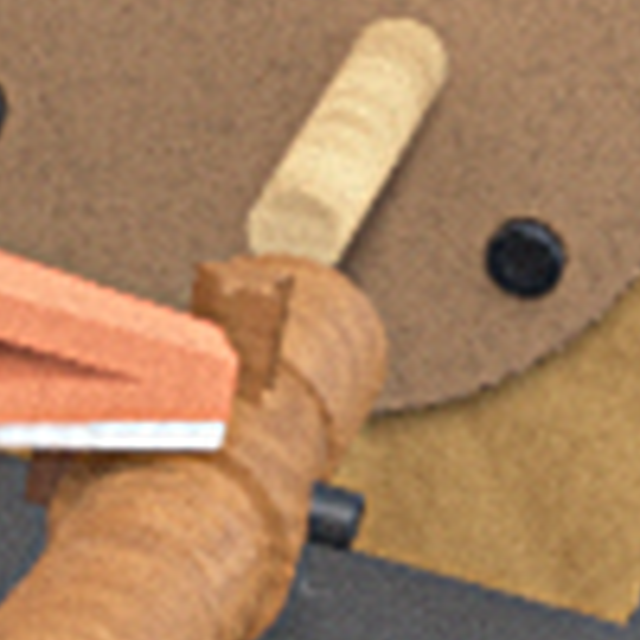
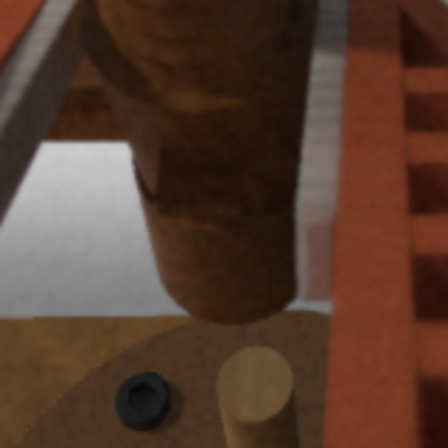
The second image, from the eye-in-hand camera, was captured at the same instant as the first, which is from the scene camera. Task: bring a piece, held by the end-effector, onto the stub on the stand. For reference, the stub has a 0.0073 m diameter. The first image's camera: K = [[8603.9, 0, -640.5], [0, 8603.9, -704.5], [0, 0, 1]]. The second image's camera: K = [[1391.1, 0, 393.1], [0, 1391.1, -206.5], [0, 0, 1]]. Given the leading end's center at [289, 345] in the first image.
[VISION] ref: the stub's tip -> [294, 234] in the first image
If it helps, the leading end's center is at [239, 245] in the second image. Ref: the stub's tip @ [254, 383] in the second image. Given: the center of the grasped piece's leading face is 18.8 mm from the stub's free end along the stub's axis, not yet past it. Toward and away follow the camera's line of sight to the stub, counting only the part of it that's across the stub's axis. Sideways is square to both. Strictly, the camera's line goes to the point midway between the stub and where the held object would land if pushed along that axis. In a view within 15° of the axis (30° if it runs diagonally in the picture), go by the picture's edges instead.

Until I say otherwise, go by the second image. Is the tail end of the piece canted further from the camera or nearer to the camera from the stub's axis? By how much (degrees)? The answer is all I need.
0°
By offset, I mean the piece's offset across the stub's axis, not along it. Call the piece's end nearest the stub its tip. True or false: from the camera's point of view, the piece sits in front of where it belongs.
False
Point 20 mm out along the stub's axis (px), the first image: [229, 341]
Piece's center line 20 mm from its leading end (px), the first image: [221, 459]
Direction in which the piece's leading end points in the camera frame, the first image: [0.34, -0.30, 0.89]
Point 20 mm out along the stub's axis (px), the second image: [239, 283]
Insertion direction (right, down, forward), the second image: [0.00, 0.72, 0.69]
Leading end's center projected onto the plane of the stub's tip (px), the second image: [253, 341]
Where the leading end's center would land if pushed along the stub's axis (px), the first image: [349, 243]
